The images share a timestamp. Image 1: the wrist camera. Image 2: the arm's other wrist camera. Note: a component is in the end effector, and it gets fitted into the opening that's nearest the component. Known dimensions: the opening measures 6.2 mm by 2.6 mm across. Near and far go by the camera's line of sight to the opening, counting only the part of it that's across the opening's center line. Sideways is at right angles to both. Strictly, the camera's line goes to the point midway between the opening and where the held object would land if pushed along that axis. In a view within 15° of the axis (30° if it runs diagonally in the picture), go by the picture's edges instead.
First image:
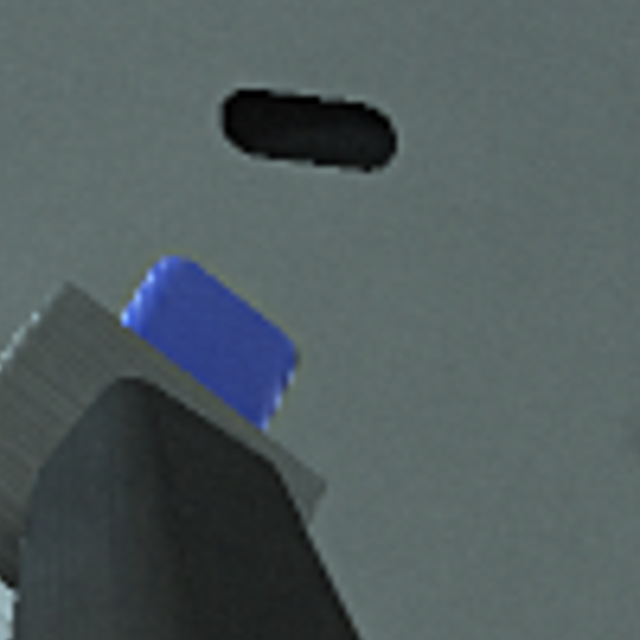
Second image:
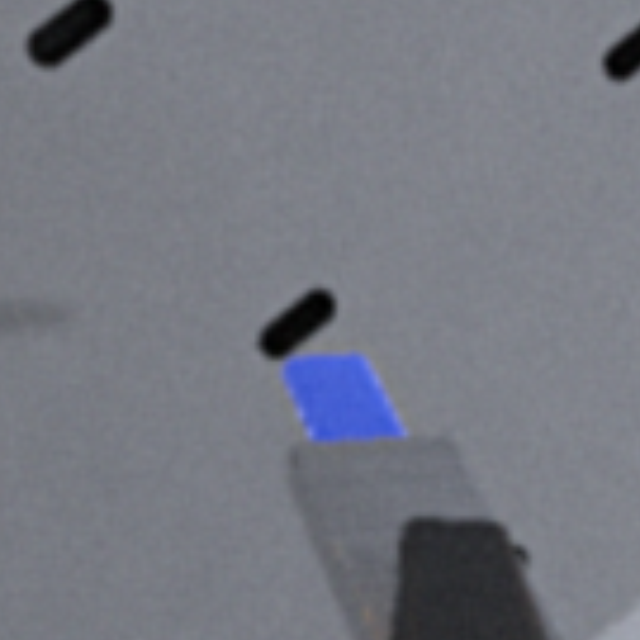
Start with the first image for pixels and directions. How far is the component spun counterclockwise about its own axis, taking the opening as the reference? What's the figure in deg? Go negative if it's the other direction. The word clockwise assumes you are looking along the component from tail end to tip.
-36
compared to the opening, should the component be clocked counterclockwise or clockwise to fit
counterclockwise
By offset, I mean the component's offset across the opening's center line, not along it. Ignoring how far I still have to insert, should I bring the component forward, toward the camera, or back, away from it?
I should bring it back.
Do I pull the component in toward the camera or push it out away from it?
Push it out away from the camera, 0.7 mm.
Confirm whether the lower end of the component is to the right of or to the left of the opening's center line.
Right
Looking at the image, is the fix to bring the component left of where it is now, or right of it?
The fix is to bring it left.
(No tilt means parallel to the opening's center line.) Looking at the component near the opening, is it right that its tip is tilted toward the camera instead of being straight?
No
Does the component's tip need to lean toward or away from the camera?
It needs to lean toward the camera.
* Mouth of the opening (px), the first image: (307, 130)
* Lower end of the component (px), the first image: (224, 319)
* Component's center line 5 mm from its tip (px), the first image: (197, 364)
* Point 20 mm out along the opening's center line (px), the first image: (86, 457)
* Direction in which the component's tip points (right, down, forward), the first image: [0.18, -0.34, 0.92]
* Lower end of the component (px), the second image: (324, 368)
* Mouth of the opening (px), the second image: (297, 324)
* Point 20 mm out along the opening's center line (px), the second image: (376, 377)
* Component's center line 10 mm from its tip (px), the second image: (366, 454)
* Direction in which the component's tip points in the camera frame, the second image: [-0.33, -0.60, 0.73]
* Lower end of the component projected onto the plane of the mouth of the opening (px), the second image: (282, 337)
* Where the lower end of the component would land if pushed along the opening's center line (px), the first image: (346, 133)
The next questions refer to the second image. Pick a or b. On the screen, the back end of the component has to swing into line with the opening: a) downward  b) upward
b
